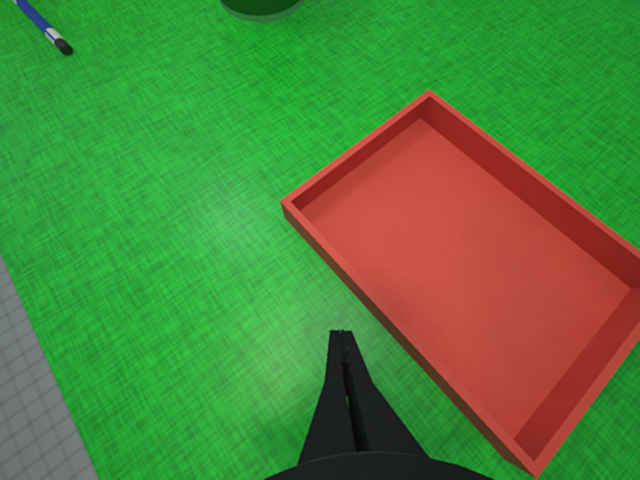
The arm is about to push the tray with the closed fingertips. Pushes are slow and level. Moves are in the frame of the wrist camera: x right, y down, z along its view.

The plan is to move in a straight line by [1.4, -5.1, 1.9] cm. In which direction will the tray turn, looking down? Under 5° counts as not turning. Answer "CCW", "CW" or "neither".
CW

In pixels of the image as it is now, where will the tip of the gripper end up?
[363, 236]
